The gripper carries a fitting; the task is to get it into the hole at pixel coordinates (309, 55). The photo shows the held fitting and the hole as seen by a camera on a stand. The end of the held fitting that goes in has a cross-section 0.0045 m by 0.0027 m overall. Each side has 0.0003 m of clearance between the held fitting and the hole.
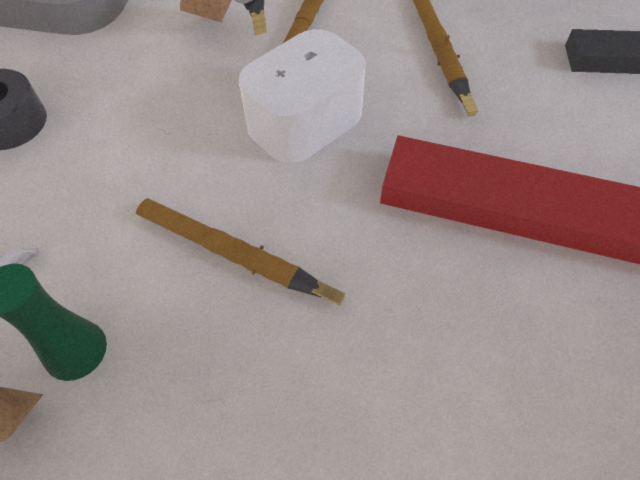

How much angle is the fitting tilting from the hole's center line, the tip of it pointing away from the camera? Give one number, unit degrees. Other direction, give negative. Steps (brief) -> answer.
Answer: Tip at [259, 31]
10 mm back along its center line: [256, 7]
If it were straight, that would be at [256, 6]
The difference has a component of 1.1 px nearer to the camera
At about 1.93 px/mm, that's 1.1 / 1.93 = 0.6 mm
Its top leans asin(0.6 / 10) = 3° that way, so its tip points further from the camera
Answer: 3
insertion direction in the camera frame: [0.01, 0.53, 0.85]
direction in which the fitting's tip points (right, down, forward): [0.03, 0.48, 0.88]
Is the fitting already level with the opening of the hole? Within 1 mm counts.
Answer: no
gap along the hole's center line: 10.6 mm
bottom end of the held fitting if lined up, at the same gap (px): [309, 31]
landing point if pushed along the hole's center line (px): [262, 56]
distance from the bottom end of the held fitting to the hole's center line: 16.9 mm
